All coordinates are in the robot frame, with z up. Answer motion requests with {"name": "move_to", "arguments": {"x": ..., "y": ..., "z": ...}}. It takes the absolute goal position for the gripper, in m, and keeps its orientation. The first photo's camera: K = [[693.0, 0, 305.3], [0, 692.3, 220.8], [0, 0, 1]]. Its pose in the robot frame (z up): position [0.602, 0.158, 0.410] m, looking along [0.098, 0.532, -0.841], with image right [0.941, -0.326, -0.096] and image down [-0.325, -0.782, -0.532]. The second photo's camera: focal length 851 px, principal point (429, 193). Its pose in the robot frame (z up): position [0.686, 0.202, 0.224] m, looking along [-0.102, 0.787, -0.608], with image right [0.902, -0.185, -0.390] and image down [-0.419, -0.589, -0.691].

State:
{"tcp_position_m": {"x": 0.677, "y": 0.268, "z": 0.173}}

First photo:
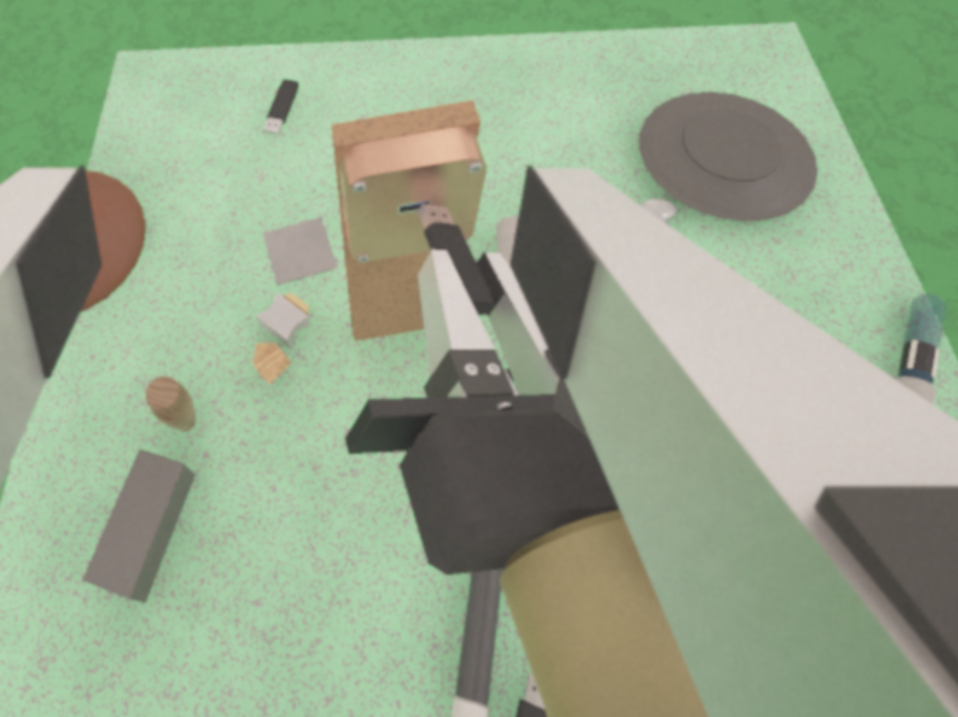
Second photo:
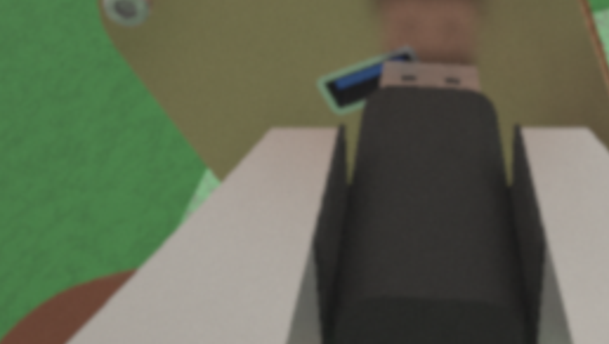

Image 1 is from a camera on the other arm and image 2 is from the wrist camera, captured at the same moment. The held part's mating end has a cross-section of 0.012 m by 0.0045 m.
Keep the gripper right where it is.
{"name": "move_to", "arguments": {"x": 0.677, "y": 0.268, "z": 0.173}}
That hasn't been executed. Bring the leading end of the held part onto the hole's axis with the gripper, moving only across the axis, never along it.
{"name": "move_to", "arguments": {"x": 0.670, "y": 0.269, "z": 0.175}}
